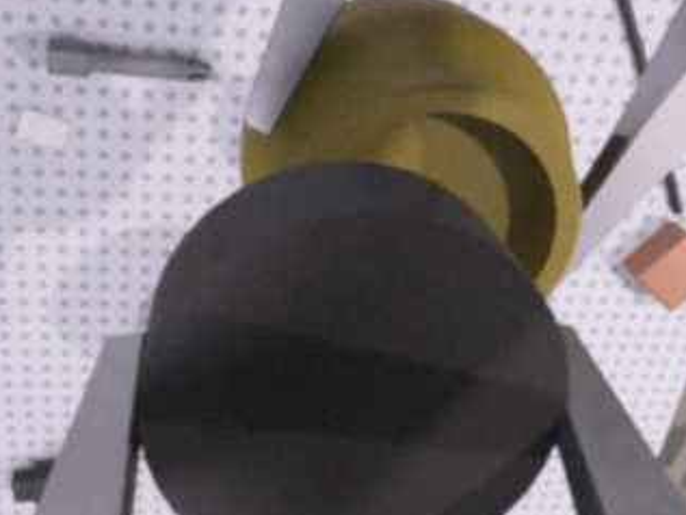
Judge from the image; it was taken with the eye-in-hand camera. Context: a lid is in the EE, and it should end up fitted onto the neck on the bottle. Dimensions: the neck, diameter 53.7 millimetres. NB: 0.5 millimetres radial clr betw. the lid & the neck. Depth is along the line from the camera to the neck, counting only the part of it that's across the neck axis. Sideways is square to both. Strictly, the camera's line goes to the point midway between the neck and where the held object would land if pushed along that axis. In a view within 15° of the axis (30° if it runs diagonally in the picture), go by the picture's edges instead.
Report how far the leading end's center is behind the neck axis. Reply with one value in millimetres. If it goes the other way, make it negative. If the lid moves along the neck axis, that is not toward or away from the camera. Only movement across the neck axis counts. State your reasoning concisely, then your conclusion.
Leading end at [335, 338], neck at [435, 232]
Gap along the axis ≈ 22.9 mm
Pushed straight on, it lands at [323, 277]
Its miss has a component of 3.9 px away from the viewer
Scale that way ≈ 4.98 px/mm
Offset = 3.9 / 4.98 = 0.8 mm
So: 0.8
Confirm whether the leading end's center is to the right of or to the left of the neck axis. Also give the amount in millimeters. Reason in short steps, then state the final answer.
Leading end at [335, 338], neck at [435, 232]
Gap along the axis ≈ 22.9 mm
Pushed straight on, it lands at [323, 277]
Its miss has a component of 121.0 px to the left
Scale that way ≈ 5.54 px/mm
Offset = 121.0 / 5.54 = 21.8 mm
So: Left, 21.8 mm
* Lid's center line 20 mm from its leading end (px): [354, 408]
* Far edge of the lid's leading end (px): [390, 474]
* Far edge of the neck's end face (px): [472, 348]
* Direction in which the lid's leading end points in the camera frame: [-0.08, -0.43, 0.90]
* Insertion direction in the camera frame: [-0.05, -0.43, 0.90]
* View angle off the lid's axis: 30 degrees
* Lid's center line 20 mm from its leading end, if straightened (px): [349, 408]
